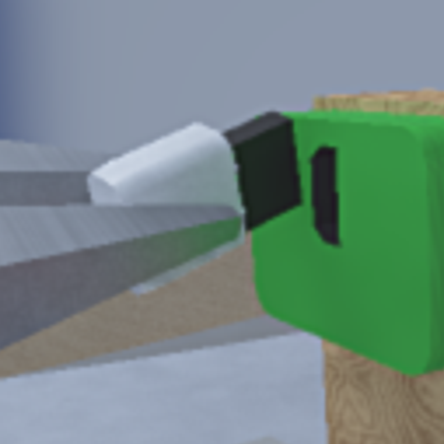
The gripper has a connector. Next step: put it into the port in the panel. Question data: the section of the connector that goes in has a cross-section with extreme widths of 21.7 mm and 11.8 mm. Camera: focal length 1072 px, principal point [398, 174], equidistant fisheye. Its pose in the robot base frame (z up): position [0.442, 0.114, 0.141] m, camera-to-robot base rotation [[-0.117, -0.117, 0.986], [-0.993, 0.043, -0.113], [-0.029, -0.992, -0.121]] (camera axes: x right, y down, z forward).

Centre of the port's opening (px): [324, 194]
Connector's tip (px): [282, 153]
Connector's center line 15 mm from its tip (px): [230, 178]
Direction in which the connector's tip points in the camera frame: [0.71, -0.38, 0.60]
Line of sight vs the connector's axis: 58°
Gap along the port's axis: 3.8 mm
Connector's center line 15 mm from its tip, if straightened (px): [222, 159]
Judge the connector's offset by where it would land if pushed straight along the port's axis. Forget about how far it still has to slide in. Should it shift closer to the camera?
Yes
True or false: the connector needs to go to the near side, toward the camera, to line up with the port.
True
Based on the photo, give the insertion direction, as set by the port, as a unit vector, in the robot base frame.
[0.45, -0.89, 0.00]
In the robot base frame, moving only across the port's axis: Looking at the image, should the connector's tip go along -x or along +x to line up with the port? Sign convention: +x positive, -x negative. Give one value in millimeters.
-10.8
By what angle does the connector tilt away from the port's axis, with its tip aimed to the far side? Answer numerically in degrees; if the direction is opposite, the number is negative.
6
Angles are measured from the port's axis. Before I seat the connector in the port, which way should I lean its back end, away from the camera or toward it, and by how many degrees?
Away from the camera, by 6 degrees.
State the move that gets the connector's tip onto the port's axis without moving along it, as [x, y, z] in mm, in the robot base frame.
[-10.8, -5.5, -8.6]
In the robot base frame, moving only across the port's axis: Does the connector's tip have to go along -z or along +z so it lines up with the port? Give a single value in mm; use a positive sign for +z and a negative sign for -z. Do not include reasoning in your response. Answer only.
-8.6
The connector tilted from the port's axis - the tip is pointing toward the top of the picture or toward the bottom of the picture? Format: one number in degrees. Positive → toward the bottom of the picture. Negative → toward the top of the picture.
-17
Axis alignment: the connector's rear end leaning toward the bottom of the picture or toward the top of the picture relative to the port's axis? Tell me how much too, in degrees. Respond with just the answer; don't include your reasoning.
Down, 17°
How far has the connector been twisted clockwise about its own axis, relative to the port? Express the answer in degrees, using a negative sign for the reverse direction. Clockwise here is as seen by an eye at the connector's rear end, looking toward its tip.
15
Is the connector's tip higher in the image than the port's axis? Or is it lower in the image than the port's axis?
Higher
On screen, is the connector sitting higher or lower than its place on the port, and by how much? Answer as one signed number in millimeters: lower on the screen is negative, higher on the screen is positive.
+10.1 mm
